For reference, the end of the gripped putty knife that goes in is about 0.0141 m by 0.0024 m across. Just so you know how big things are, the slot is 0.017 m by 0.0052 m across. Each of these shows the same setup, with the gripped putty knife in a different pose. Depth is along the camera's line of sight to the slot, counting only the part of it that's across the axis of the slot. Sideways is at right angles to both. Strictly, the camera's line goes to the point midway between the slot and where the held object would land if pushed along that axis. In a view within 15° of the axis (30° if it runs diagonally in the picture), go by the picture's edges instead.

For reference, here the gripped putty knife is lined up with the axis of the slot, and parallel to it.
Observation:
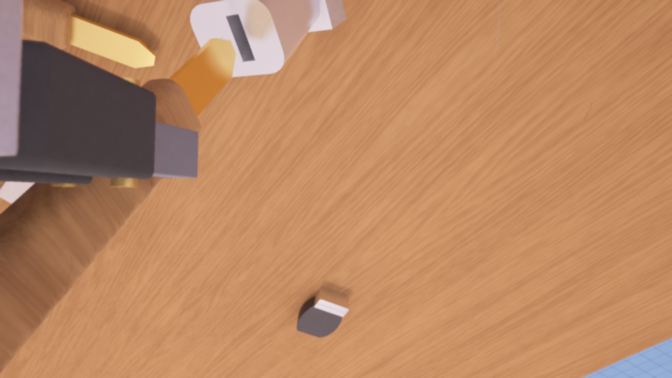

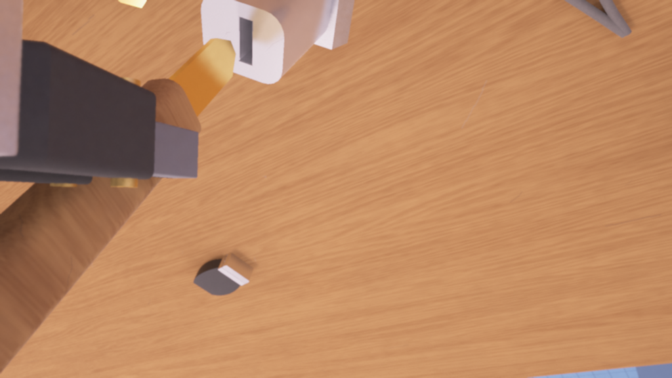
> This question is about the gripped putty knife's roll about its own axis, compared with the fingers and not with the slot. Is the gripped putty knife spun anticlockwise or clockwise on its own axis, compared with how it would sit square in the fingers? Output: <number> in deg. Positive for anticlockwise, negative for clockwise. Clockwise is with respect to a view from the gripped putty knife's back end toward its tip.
0
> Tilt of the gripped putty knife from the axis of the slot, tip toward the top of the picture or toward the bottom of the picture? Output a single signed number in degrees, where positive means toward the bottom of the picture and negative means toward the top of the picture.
-4
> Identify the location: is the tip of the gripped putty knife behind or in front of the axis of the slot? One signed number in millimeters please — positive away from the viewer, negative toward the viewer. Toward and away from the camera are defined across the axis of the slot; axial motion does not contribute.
1
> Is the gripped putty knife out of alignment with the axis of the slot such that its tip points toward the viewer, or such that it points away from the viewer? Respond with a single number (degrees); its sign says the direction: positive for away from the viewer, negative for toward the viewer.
4
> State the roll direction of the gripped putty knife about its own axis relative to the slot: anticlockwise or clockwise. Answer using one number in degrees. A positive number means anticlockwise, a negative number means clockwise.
22
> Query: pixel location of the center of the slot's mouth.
(245, 41)
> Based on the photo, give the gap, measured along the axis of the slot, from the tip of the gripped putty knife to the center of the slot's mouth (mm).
6 mm

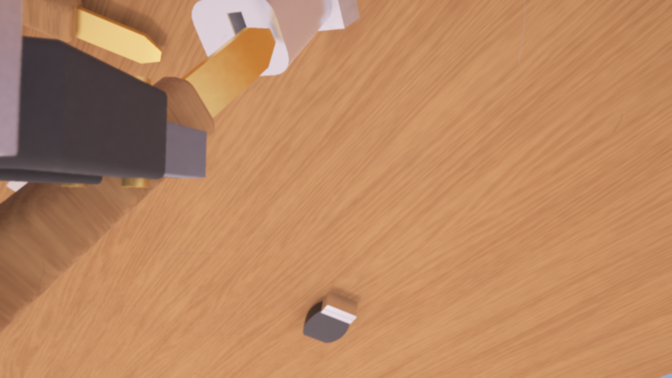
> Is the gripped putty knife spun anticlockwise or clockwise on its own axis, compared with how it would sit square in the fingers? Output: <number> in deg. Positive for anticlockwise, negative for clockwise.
6
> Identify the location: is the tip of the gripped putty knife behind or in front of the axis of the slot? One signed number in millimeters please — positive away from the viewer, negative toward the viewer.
-11
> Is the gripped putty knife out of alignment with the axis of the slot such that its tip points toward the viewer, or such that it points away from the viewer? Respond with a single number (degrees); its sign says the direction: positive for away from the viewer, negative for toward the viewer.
-14
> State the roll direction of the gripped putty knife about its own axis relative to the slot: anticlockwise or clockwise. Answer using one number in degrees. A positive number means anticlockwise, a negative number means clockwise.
5
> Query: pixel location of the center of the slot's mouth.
(243, 37)
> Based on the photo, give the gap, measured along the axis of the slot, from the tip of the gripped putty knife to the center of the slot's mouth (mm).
1 mm
